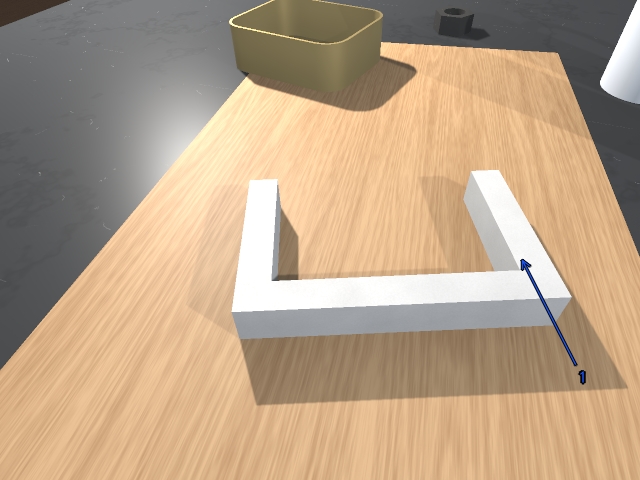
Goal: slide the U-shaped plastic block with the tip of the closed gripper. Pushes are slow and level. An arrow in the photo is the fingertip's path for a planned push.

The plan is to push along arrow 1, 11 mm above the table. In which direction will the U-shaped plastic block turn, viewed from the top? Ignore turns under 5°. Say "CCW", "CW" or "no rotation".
CCW
